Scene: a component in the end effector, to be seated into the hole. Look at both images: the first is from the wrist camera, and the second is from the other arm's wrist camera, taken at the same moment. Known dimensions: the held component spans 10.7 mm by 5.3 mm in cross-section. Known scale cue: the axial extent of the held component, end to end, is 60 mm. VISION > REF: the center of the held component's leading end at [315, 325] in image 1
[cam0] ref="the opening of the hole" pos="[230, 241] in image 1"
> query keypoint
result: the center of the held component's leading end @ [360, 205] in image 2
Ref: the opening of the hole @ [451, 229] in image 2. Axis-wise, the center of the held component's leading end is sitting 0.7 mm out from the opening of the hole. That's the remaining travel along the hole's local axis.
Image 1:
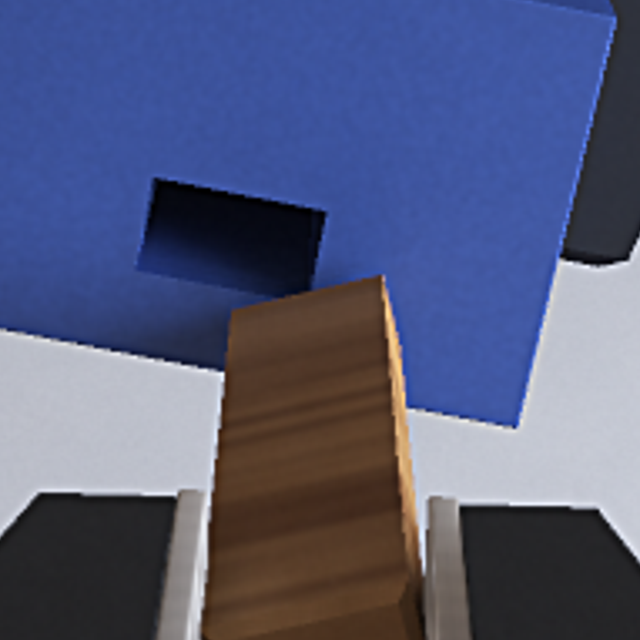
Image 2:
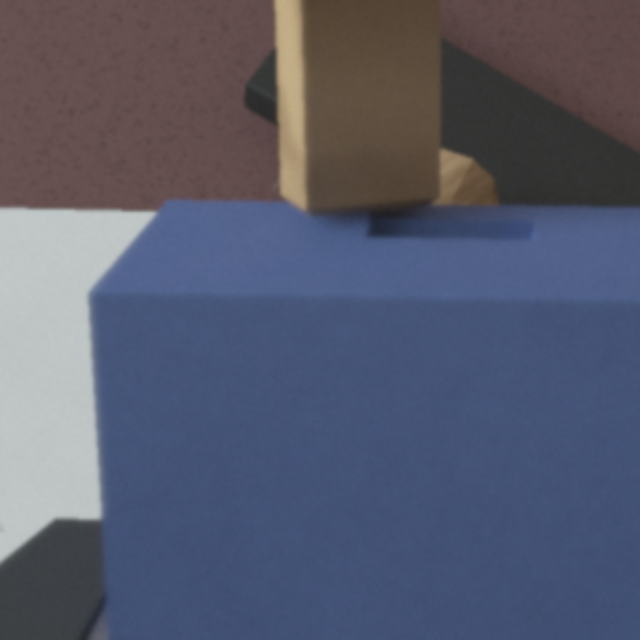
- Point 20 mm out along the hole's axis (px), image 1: [218, 331]
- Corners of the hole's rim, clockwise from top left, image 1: [152, 177], [327, 211], [307, 304], [135, 270]
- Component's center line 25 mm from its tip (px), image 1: [315, 437]
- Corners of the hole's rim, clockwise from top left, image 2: [370, 218], [533, 221], [536, 240], [365, 237]
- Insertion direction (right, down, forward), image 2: [-0.02, 0.94, 0.34]
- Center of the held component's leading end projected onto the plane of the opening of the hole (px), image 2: [360, 215]
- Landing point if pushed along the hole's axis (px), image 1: [316, 322]
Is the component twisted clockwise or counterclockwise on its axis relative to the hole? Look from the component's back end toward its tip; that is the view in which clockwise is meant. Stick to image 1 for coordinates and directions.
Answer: Counterclockwise
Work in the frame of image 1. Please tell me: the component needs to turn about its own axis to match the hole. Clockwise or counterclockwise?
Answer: Clockwise
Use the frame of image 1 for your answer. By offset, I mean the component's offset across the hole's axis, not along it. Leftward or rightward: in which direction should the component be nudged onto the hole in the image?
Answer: Leftward
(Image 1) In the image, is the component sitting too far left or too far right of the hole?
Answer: Right
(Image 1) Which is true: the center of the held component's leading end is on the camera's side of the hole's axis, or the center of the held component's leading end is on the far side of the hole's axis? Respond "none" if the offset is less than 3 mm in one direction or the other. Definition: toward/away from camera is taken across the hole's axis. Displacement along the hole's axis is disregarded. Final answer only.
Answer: Far side
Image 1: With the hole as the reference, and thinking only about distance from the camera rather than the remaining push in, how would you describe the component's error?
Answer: Further from the camera than the target
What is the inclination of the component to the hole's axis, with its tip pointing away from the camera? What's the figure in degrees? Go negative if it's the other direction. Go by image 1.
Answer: 2
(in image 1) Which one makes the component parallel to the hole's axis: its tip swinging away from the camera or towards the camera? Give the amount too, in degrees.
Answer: 2° towards
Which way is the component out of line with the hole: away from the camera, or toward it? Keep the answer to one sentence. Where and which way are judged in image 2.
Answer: It is out of line away from the camera.
